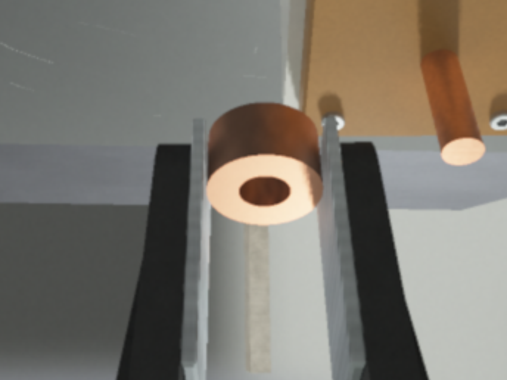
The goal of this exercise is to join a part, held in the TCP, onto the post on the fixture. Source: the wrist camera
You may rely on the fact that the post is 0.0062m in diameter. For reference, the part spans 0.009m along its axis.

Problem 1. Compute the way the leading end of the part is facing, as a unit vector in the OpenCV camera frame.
[0.01, -0.72, 0.70]
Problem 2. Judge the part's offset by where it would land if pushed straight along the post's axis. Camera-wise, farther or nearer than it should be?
Nearer
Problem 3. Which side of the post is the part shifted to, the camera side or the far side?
The camera side, 13 mm.
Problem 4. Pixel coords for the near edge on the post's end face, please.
(462, 138)
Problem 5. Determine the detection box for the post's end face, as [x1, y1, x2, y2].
[441, 138, 484, 164]
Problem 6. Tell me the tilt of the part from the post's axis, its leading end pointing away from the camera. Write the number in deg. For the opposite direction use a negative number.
0
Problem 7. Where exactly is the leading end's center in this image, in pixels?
(263, 137)
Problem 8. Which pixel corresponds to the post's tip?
(463, 151)
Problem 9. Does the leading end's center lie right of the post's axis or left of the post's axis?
left
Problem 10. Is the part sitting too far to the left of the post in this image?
Yes
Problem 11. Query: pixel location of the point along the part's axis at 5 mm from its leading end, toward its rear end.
(264, 165)
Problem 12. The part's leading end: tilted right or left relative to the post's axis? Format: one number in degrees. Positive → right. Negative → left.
0
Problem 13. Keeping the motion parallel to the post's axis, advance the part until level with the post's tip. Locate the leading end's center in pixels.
(262, 123)
